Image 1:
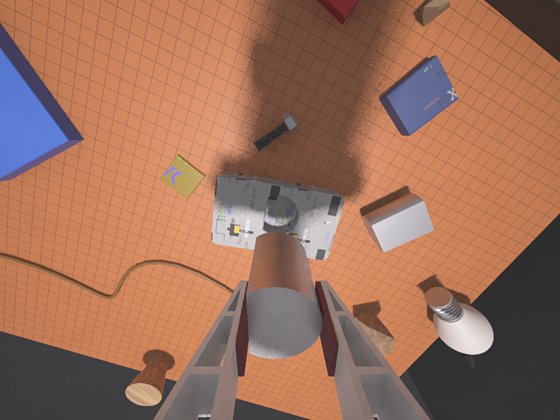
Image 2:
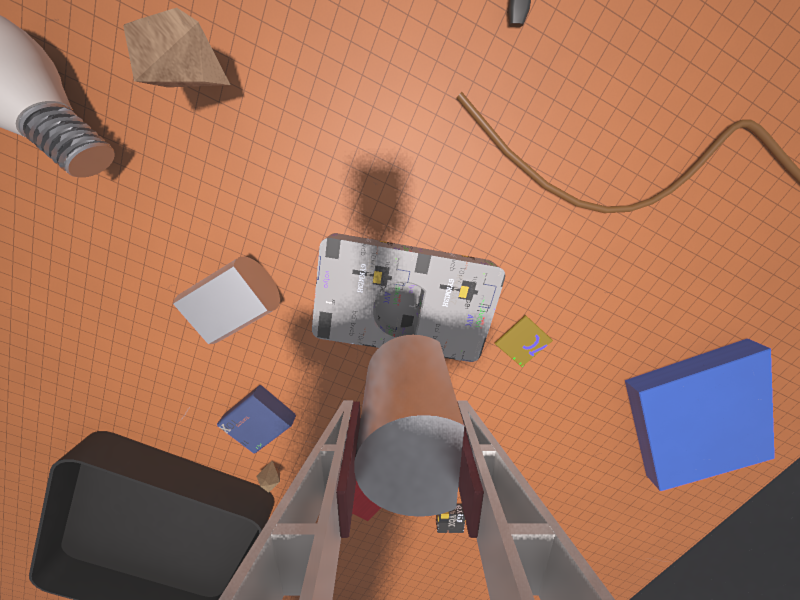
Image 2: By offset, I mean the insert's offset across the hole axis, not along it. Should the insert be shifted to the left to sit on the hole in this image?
Yes

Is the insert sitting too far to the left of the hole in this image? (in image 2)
No

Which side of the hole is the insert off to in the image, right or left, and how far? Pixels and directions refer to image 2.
Right, 2 mm

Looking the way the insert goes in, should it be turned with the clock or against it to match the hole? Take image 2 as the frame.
With it

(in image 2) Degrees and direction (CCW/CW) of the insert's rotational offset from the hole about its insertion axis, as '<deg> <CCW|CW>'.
9.9 CCW
